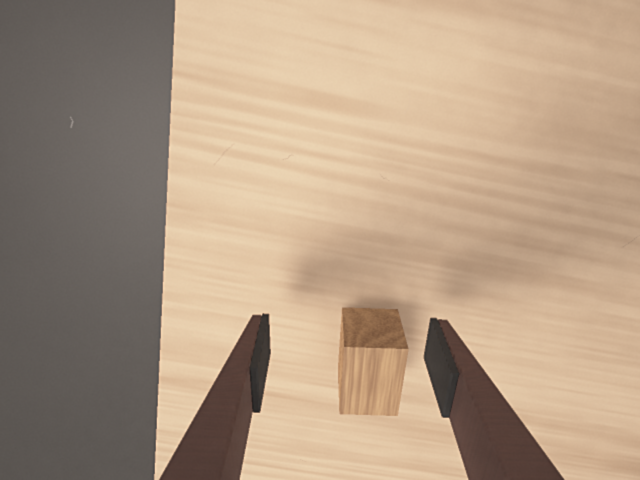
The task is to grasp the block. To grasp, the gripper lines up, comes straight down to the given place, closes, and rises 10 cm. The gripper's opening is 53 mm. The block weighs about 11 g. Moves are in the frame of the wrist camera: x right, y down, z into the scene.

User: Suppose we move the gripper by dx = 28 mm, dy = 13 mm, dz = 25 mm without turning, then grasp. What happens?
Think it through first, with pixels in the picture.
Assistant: Open fingertips: (348, 350) and (480, 354)
Their height above the table: 10 mm
Way in: a finger hits the block at (347, 392).
Answer: A finger hits the block on the way in.

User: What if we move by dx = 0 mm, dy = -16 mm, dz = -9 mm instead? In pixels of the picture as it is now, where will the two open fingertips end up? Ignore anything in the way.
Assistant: (266, 288) and (433, 292)

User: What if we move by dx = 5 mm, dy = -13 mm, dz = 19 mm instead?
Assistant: (289, 289) and (427, 293)
